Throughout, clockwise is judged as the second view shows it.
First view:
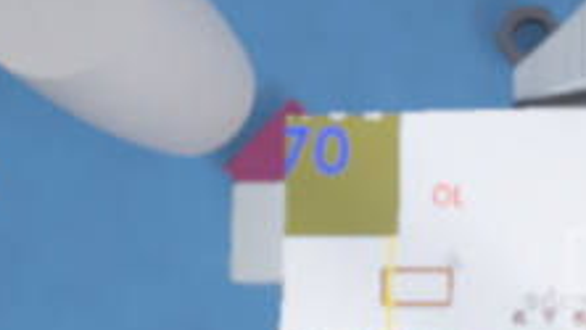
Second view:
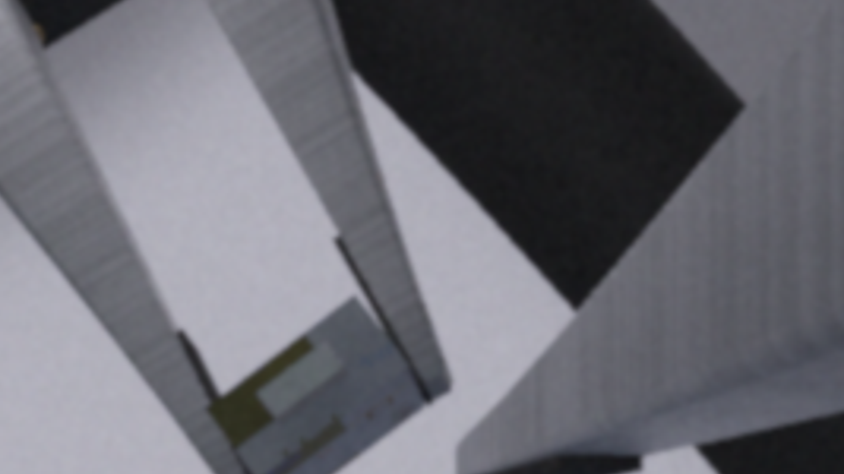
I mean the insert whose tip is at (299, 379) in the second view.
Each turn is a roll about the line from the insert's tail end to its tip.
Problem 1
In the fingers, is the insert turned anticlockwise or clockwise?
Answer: Anticlockwise
